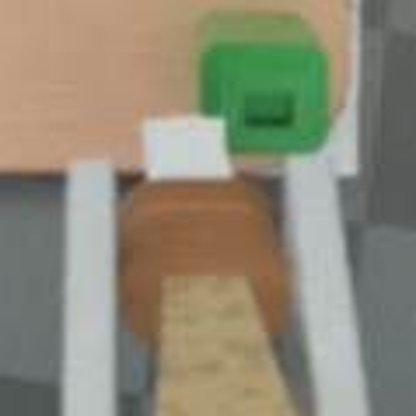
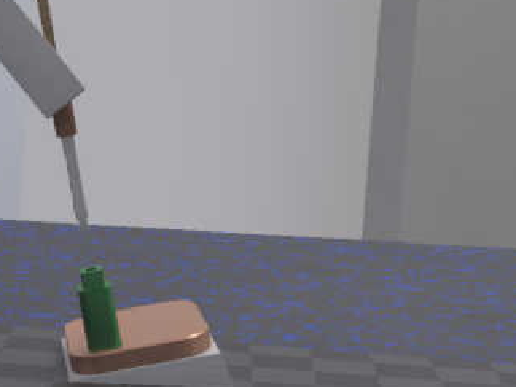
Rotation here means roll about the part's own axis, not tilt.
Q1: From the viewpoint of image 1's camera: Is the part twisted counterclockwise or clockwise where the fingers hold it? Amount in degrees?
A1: 0 degrees
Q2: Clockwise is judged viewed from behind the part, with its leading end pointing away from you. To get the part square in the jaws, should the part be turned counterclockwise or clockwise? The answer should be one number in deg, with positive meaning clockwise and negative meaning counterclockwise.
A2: 0
